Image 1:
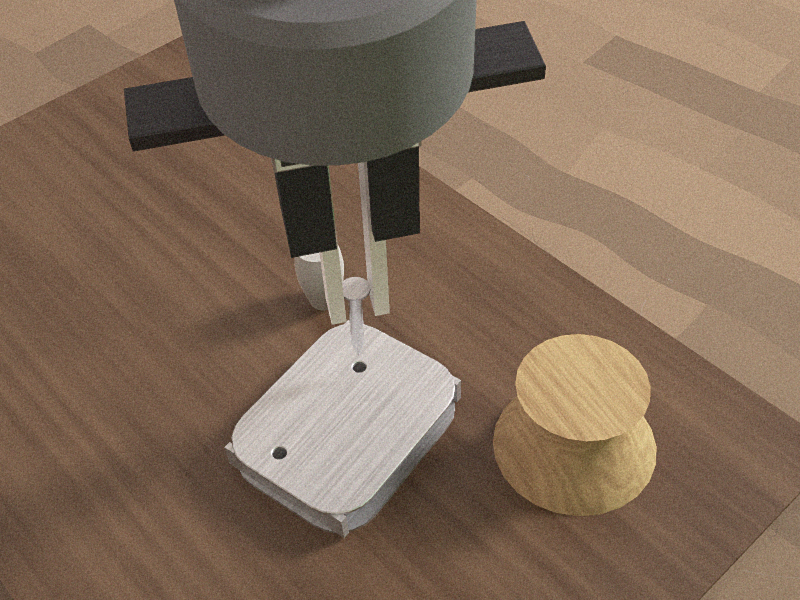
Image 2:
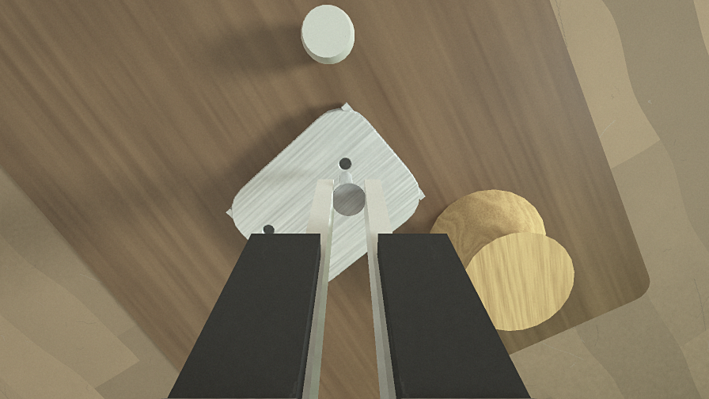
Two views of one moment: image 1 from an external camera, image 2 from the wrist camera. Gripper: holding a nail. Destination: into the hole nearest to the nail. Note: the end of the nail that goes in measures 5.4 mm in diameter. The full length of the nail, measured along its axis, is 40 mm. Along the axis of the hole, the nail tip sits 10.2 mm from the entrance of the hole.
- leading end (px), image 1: (358, 354)
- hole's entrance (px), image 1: (359, 366)
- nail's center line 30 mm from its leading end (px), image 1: (355, 305)
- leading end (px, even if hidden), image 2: (344, 173)
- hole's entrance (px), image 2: (345, 164)
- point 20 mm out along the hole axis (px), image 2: (344, 174)
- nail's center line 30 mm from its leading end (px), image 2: (347, 191)
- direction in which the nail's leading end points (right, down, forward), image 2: [-0.05, -0.30, 0.95]
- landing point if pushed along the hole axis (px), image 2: (345, 168)
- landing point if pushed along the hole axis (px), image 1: (359, 370)

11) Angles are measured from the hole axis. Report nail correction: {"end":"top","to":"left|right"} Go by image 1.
{"end":"top","to":"left"}

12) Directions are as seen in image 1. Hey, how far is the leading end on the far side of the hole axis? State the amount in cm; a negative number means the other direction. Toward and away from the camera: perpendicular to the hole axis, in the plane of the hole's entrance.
-0.19

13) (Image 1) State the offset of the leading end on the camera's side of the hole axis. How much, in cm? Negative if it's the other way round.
+0.19

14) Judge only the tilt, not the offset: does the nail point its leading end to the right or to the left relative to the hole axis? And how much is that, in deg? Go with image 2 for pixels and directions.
left, 3°

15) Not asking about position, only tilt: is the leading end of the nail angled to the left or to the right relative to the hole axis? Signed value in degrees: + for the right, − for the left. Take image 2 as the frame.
-3
